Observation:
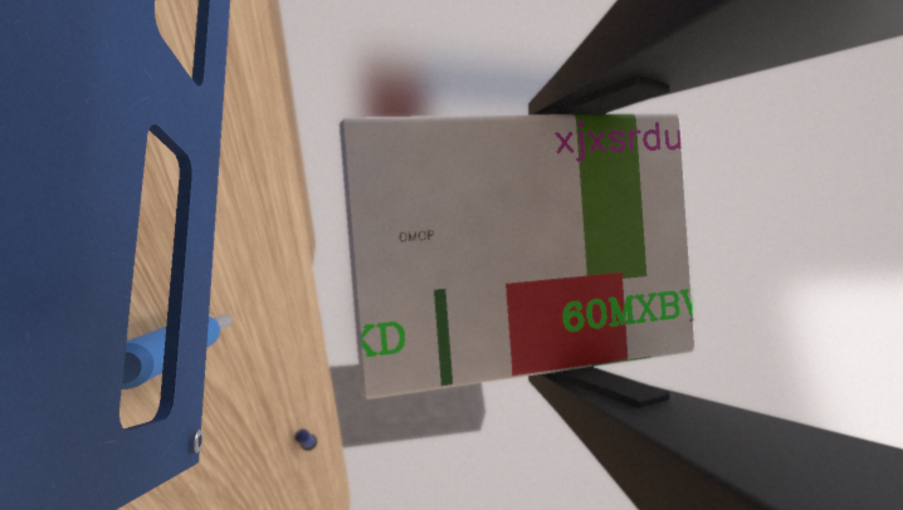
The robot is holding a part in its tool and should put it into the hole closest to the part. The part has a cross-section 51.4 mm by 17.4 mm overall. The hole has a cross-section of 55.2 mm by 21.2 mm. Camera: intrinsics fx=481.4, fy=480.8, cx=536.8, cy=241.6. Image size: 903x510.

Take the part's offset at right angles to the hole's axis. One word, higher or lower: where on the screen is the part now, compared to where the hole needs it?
higher
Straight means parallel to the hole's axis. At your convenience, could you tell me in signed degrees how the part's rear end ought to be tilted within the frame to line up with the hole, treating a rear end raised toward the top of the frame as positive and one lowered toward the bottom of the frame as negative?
-4°
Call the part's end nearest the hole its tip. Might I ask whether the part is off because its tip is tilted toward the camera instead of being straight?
No
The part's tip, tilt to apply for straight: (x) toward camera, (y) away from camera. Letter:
x
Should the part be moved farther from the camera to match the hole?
Yes
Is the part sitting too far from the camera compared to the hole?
No
